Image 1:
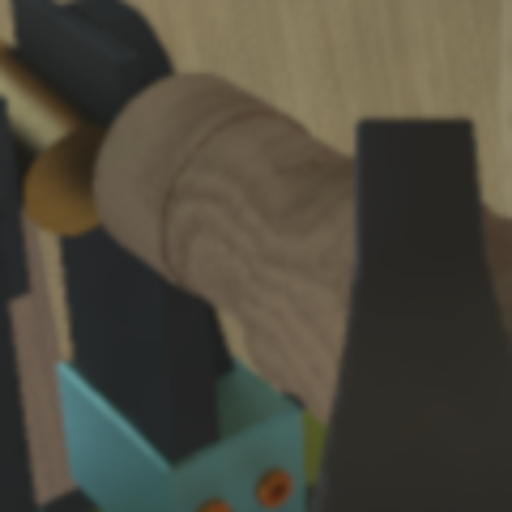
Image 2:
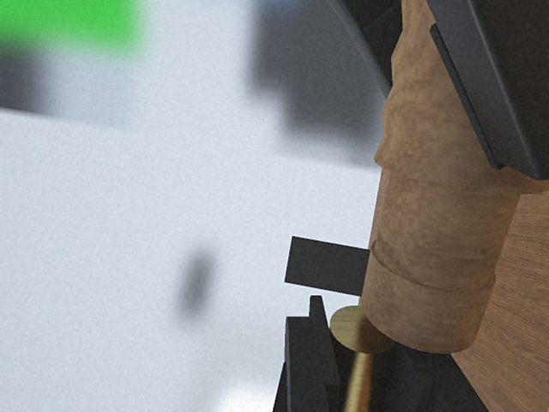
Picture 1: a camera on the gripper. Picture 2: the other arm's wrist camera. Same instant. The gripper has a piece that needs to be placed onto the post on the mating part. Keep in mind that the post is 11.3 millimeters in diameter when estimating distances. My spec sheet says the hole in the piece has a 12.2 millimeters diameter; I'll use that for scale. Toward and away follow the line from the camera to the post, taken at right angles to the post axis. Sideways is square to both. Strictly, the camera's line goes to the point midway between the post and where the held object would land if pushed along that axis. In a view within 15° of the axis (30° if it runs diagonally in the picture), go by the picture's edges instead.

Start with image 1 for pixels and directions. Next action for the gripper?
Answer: Tilt the piece's rear end 4° toward the bottom of the picture, pivoting on its leading end. Move the piece 7 mm toward the bottom of the picture and 5 mm nearer to the camera. Then push it straight on.
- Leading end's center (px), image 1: (175, 161)
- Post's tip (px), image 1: (79, 181)
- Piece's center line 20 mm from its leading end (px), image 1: (307, 247)
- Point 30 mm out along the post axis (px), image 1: (261, 345)
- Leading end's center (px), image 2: (415, 313)
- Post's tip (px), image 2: (362, 327)
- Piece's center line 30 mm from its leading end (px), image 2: (461, 137)
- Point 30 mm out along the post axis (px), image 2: (389, 159)
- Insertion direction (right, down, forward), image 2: [-0.02, 0.91, 0.41]
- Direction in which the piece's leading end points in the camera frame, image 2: [-0.07, 0.93, 0.36]
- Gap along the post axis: 3 mm
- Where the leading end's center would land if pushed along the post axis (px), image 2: (412, 326)
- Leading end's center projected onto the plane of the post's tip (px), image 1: (159, 148)
